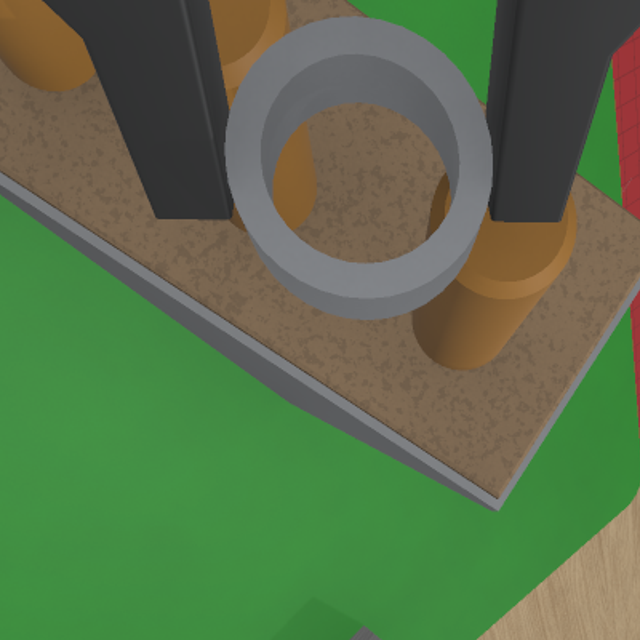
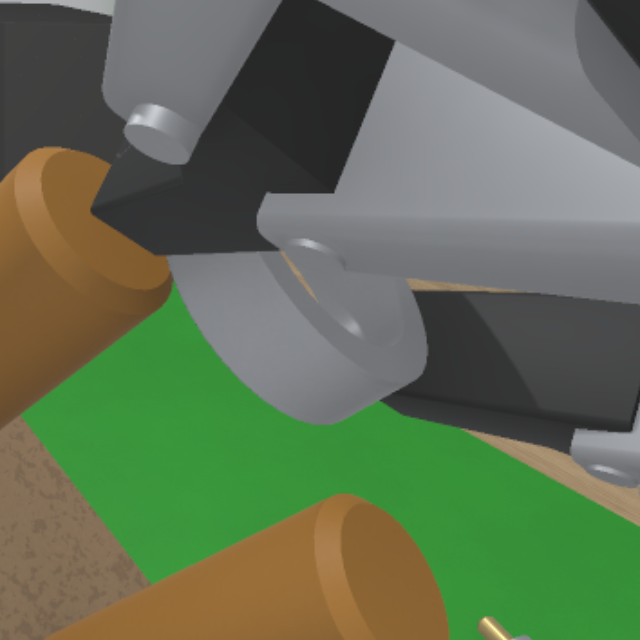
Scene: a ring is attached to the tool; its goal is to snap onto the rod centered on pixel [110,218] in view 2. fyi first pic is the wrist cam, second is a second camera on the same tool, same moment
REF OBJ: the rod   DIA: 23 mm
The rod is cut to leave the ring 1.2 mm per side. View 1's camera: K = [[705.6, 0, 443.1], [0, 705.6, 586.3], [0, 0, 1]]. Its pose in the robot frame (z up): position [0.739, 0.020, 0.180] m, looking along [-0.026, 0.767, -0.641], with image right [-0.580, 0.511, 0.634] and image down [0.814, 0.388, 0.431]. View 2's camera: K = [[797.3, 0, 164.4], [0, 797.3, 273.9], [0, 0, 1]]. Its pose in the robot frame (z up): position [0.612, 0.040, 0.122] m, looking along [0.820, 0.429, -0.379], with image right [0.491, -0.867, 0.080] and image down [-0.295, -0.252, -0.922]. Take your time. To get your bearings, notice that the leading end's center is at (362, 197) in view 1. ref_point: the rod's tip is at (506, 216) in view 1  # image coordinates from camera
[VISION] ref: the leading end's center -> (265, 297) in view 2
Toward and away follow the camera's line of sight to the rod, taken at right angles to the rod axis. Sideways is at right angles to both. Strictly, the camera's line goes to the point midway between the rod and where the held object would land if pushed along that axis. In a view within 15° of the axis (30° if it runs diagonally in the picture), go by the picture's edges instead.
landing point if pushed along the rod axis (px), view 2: (244, 311)
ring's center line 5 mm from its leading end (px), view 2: (295, 275)
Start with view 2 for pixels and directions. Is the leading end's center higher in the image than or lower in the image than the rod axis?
lower
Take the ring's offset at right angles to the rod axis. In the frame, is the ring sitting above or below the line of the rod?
Below
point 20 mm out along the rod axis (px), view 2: (236, 104)
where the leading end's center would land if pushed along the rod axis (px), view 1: (363, 207)
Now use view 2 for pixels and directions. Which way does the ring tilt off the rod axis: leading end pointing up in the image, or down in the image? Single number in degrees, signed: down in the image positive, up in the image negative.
0
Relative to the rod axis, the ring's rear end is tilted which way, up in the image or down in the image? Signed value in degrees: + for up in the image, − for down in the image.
0
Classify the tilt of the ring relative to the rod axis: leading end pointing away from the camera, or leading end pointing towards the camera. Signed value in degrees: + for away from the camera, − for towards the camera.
0
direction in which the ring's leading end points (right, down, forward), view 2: [-0.67, 0.53, 0.52]
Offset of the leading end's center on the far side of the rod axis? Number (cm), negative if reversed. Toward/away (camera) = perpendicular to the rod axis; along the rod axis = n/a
1.11
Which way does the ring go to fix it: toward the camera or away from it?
Toward the camera, 11.1 mm.
